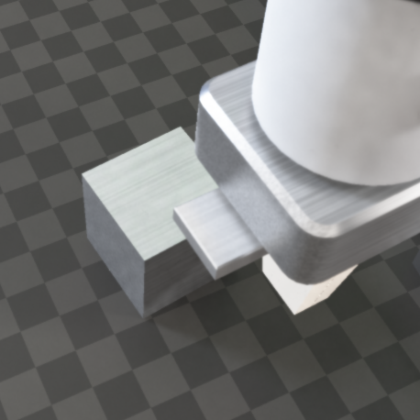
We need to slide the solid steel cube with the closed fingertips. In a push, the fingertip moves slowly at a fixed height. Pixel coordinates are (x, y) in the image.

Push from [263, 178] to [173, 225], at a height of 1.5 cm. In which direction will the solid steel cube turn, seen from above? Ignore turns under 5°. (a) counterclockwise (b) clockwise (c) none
c
